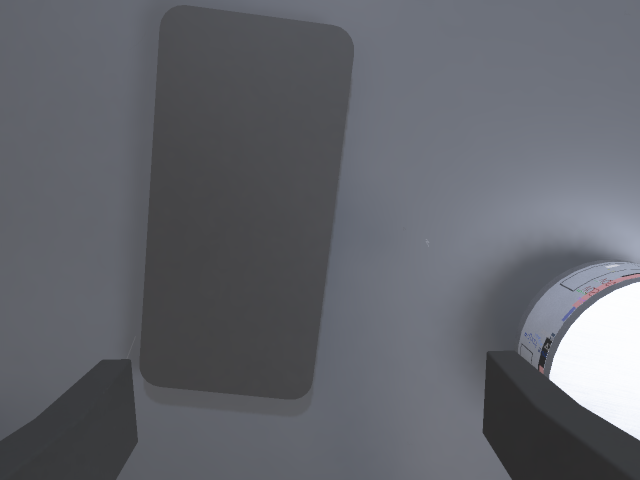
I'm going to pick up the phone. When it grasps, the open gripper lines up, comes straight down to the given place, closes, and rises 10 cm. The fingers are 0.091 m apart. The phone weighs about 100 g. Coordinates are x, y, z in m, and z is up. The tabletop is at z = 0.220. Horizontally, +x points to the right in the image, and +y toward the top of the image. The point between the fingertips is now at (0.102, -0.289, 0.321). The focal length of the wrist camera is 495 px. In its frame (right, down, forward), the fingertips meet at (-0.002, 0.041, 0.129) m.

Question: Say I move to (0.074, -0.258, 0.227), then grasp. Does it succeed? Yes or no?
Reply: Yes

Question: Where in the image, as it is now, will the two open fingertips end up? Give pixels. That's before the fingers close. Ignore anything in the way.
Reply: (137, 227) and (347, 224)

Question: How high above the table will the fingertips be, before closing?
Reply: 0.007 m

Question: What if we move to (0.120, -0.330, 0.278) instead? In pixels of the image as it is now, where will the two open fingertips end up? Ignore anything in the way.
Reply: (233, 446) and (484, 440)

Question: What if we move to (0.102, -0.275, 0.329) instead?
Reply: (119, 363) and (499, 354)

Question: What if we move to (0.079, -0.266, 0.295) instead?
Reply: (81, 287) and (383, 281)

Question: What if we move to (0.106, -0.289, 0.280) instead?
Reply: (187, 340) and (453, 334)

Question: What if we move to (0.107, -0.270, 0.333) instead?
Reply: (132, 351) and (528, 342)

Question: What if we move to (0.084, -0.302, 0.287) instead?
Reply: (118, 386) and (392, 380)

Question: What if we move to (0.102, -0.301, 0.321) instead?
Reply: (137, 443) and (481, 434)

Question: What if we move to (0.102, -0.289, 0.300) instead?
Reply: (158, 367) and (459, 360)
